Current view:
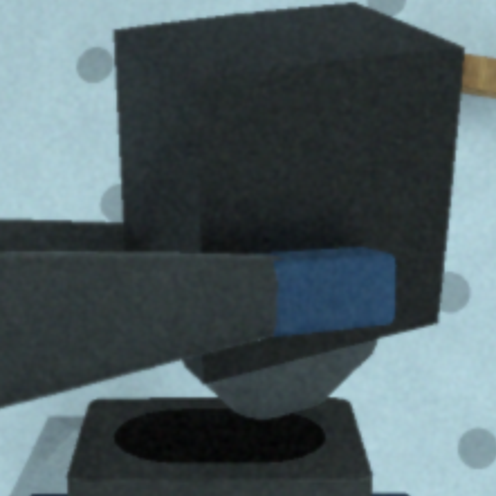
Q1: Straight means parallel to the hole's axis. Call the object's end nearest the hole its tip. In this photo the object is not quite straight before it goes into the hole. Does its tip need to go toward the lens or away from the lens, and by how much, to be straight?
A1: Toward the lens, 13°

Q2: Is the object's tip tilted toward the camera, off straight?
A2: No.

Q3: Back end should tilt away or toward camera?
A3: away

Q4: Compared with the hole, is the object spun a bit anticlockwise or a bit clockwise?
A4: anticlockwise

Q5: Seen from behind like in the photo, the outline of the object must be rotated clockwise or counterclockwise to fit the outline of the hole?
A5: clockwise

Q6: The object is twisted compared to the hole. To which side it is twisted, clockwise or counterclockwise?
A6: Counterclockwise

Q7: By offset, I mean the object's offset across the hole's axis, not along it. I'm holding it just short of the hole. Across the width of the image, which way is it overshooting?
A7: To the right.

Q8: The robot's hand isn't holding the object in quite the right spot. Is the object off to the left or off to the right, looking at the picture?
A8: It's off to the right.

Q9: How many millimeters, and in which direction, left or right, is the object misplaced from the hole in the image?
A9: 9.1 mm, right

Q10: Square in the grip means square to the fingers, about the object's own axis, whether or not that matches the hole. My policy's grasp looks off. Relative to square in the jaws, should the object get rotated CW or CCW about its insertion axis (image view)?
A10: CCW

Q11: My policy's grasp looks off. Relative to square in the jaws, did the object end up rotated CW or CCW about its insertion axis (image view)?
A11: CW
